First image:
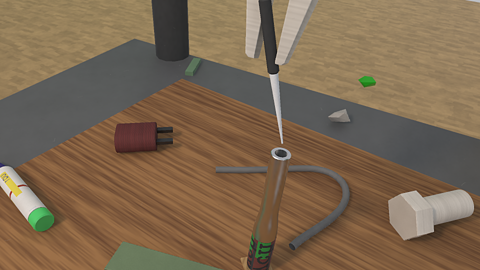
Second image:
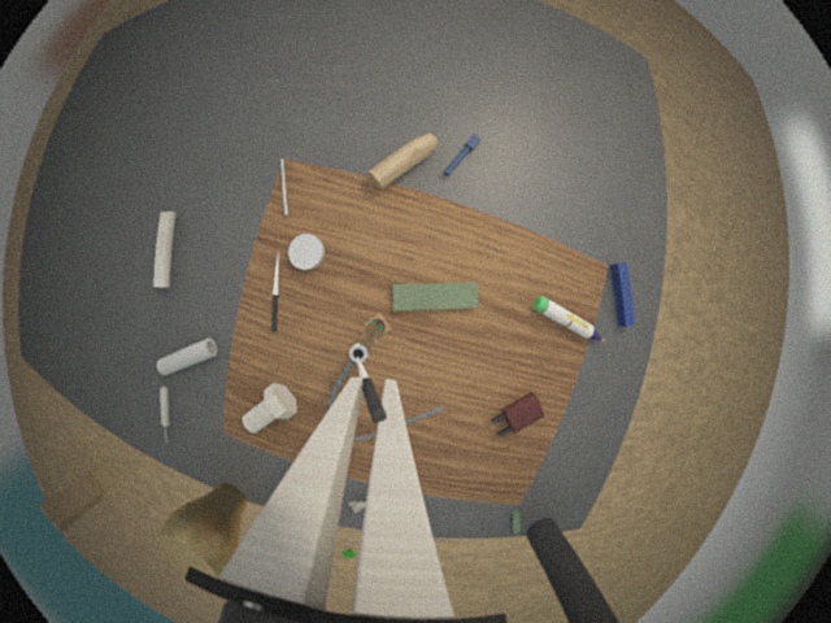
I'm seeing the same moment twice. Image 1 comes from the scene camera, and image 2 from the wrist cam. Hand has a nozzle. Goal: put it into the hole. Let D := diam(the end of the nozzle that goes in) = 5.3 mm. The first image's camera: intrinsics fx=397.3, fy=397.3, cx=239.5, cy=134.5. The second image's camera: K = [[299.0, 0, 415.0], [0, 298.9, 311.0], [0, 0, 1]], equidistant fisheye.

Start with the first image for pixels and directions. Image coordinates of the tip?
[282, 143]

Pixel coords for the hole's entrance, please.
[281, 153]

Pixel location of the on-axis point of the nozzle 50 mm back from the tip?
[273, 69]

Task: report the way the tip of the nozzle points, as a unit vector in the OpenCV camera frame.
[0.16, 0.87, 0.47]

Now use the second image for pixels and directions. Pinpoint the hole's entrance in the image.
[358, 353]

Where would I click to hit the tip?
[357, 358]

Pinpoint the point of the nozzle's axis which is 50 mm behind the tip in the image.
[366, 383]

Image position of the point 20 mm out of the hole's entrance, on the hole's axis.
[352, 361]

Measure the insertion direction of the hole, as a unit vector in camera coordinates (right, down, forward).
[0.00, -0.12, 0.99]

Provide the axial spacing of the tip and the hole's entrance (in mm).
7.2 mm

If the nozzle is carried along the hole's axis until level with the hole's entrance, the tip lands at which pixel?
[359, 355]

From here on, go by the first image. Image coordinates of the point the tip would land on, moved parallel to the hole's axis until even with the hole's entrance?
[280, 152]

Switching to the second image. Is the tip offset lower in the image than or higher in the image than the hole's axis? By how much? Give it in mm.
Lower, 1.2 mm

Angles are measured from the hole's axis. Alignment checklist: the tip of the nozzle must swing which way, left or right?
right

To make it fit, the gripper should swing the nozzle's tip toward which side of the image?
Right
